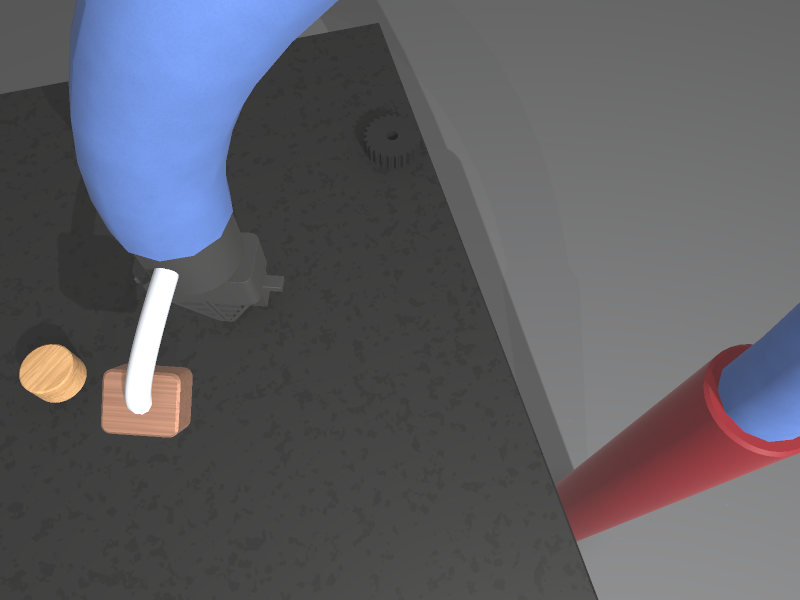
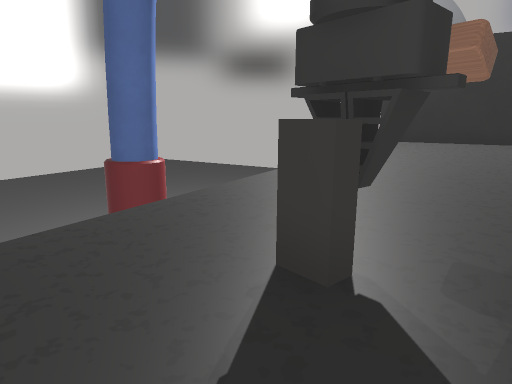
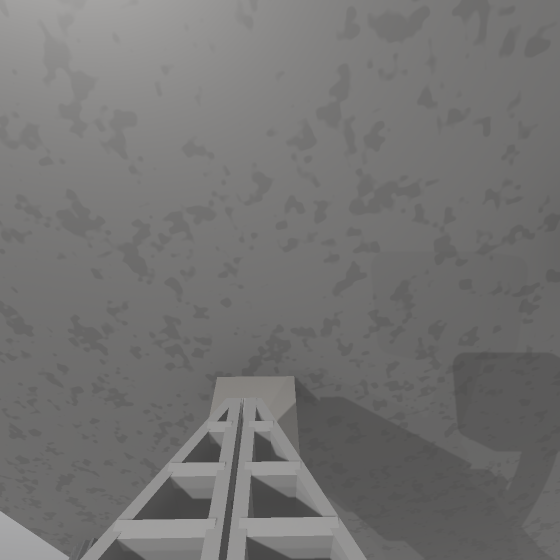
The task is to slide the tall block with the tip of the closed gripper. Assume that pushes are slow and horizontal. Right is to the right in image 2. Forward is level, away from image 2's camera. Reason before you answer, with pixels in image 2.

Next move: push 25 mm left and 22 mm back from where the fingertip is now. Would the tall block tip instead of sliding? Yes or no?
Center of mass: (315, 197)
Path: (356, 185) to (320, 193)
The push is 42 mm up, and the edge of the base is 10 mm past the center of mass.
Tipping takes table friction over about 0.2, and most tables have more.
Answer: Yes
